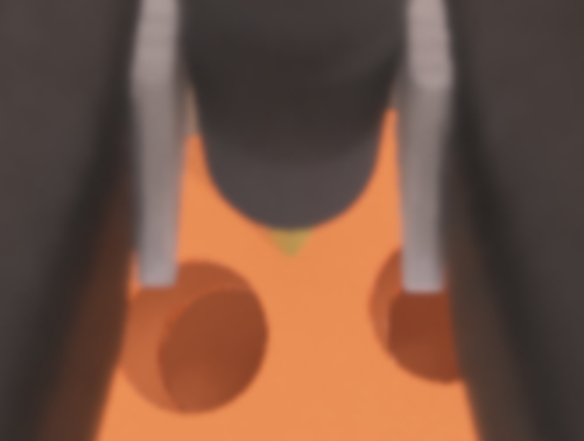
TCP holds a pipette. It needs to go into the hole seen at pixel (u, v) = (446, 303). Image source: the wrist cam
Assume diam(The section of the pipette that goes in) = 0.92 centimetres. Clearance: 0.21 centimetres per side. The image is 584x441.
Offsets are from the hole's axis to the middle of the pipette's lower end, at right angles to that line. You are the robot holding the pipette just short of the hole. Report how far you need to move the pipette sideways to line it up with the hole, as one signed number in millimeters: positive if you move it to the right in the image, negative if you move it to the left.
+13.2 mm
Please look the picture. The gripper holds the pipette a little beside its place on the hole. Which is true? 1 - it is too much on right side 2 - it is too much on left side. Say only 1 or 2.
2
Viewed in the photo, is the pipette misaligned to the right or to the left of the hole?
Left
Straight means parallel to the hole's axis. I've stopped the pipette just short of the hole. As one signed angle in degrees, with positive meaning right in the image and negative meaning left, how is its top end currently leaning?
6°
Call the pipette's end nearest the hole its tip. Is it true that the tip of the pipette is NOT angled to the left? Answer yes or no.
no
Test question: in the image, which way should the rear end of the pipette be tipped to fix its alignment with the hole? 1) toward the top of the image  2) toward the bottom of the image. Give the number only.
2
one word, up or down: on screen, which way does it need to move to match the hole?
down
